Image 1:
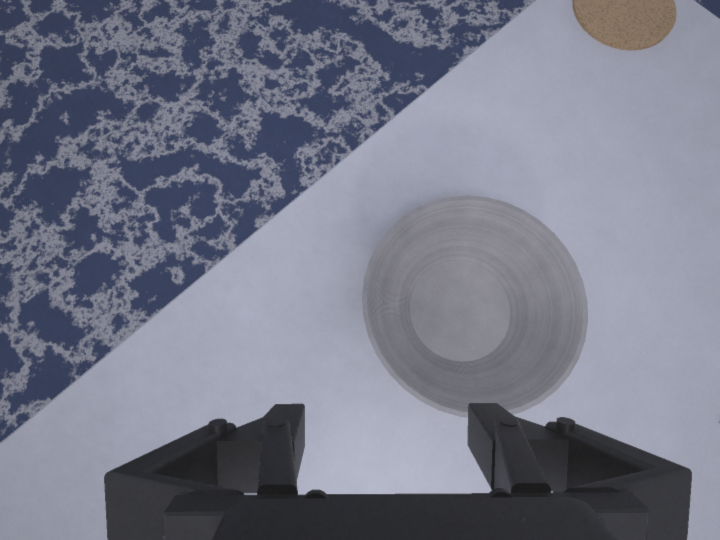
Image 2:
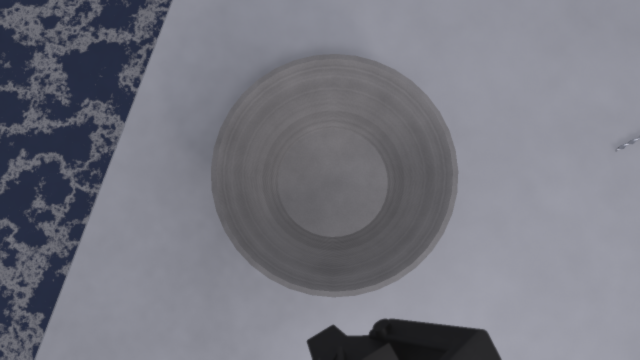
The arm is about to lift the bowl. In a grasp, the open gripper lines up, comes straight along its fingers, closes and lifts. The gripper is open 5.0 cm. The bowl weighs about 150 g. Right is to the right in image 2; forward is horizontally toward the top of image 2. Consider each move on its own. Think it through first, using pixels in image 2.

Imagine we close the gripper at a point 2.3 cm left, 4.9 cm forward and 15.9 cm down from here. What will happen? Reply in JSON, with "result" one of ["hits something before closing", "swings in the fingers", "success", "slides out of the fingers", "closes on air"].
Open fingertips: (215, 268) and (284, 228)
Their height above the table: 5.4 cm
Way in: clear.
Between the pads: nothing. They close 0.2 cm short of it.
Answer: {"result": "closes on air"}

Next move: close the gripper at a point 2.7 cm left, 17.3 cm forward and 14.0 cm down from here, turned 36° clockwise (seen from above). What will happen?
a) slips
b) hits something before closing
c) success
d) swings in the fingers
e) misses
Open fingertips: (204, 45) and (283, 53)
Their height above the table: 7.4 cm
Way in: clear.
Between the pads: nothing. They close 2.3 cm short of it.
Answer: e
